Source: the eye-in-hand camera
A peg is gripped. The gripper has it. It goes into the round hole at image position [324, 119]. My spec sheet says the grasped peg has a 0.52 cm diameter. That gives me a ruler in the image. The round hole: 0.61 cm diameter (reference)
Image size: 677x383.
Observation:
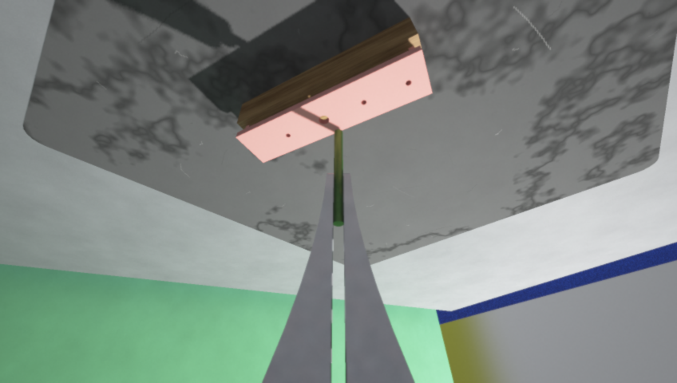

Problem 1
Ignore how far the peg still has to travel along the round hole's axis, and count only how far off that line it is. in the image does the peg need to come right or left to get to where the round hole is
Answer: left

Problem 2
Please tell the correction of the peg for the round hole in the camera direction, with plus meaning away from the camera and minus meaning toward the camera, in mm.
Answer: -8.3 mm

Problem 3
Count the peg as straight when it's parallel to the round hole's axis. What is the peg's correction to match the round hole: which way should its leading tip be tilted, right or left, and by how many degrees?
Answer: Left, 2 degrees

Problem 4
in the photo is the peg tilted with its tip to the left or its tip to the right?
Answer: right
